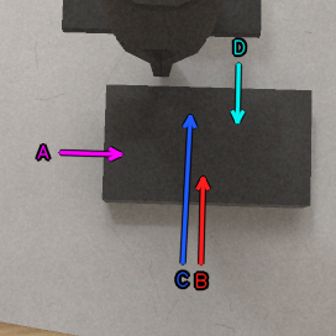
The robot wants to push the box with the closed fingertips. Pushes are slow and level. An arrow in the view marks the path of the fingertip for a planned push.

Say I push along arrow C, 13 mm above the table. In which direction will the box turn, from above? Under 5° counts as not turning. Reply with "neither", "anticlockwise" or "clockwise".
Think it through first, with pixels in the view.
The push goes from [182, 262] to [190, 116].
In the view, it goes mostly up.
The center of mass is at [206, 147].
The push's line passes left of the center of mass.
Pushing up, left of the center of mass, turns it clockwise.
Answer: clockwise
